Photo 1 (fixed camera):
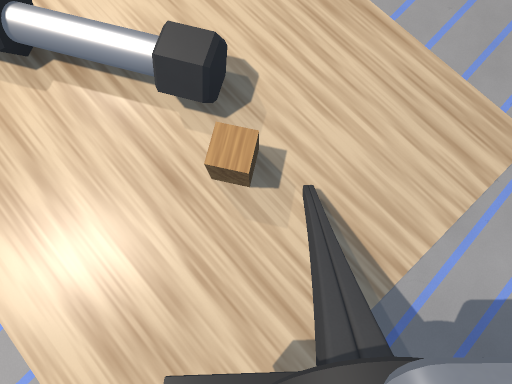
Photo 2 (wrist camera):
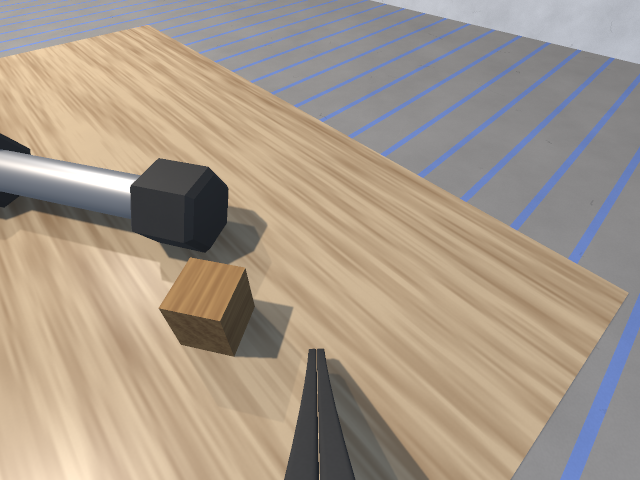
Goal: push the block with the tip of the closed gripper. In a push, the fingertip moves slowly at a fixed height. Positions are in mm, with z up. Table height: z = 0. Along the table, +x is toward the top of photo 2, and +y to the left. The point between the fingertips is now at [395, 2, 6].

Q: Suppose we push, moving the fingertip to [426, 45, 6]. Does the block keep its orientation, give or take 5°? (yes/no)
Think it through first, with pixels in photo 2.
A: The push goes from [316, 354] to [224, 292].
In photo 2, it goes mostly left.
The center of mass is at [212, 307]. Projected to the push's height, it's at [216, 317].
The push's line passes above the center of mass.
Pushing left, above the center of mass, turns it counterclockwise.
Answer: no

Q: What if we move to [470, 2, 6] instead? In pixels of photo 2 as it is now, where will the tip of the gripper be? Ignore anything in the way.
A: [317, 225]

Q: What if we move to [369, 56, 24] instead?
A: [146, 409]
